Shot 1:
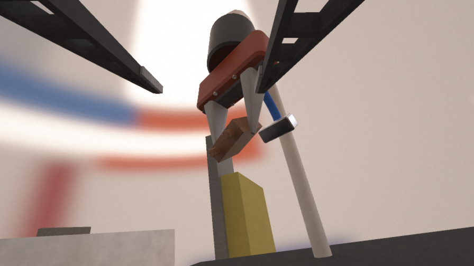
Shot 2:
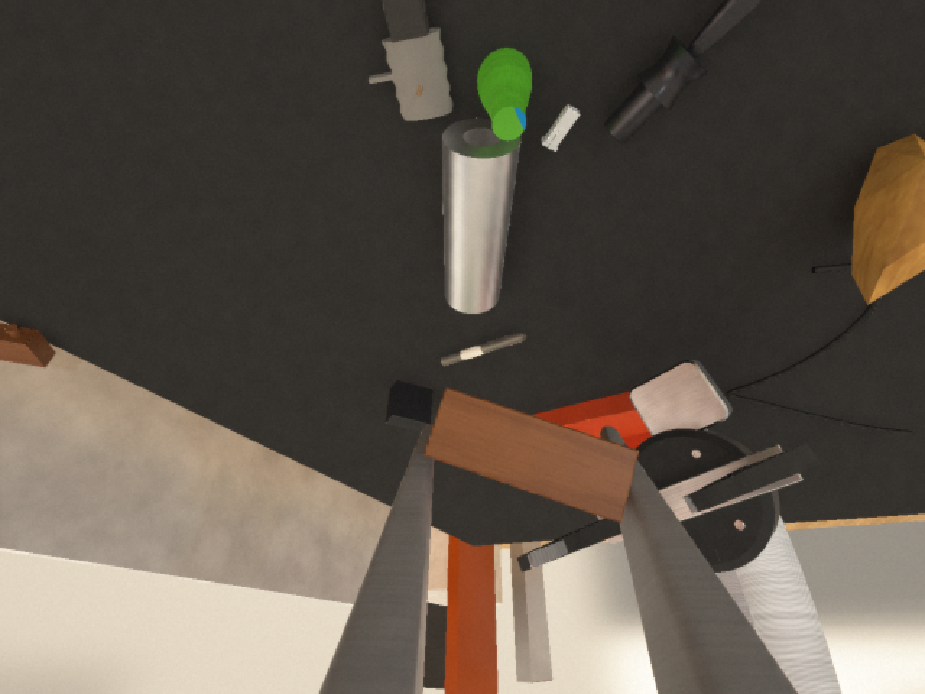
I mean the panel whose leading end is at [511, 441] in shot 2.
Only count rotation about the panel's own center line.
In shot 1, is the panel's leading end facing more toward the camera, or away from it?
toward
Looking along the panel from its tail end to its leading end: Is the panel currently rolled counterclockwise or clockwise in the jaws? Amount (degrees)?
clockwise, 18°
